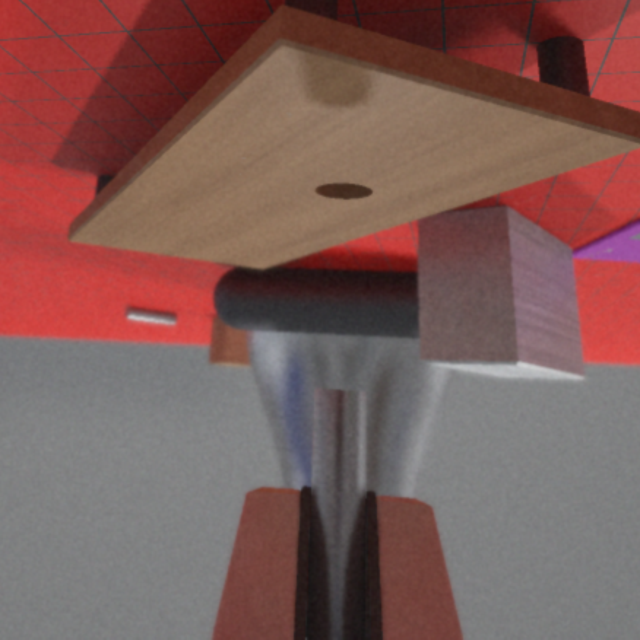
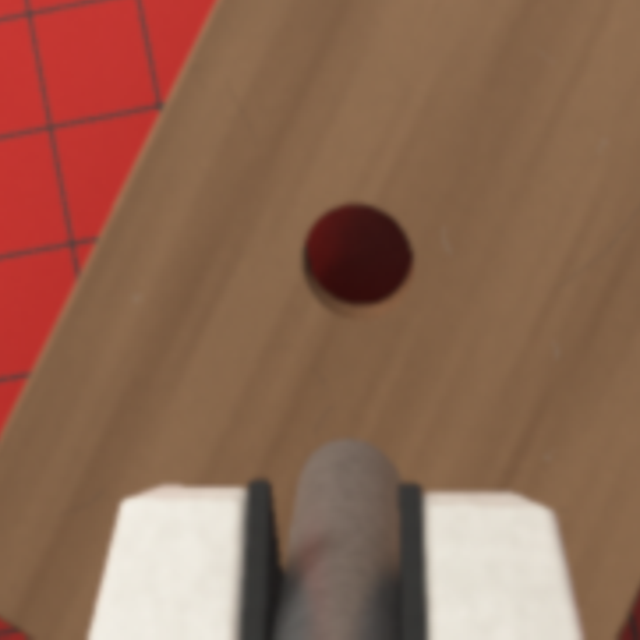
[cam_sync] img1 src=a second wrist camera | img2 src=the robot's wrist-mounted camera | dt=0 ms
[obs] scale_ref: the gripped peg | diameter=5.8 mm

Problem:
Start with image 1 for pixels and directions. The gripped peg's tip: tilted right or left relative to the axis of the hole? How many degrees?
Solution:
0 degrees
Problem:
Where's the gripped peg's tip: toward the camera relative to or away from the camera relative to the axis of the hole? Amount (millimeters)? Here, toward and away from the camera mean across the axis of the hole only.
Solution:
toward, 6.1 mm
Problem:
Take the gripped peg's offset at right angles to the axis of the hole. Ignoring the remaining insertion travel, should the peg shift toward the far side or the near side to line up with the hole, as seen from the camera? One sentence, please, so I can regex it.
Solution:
It should shift toward the far side.
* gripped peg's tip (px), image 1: [340, 390]
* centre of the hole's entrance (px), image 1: [343, 191]
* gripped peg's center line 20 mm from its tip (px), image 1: [336, 601]
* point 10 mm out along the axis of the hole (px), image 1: [342, 266]
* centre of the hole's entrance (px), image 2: [357, 261]
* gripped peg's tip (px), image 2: [351, 496]
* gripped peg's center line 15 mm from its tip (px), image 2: [340, 627]
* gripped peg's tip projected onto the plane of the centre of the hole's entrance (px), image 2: [362, 353]
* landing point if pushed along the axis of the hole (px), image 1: [344, 177]
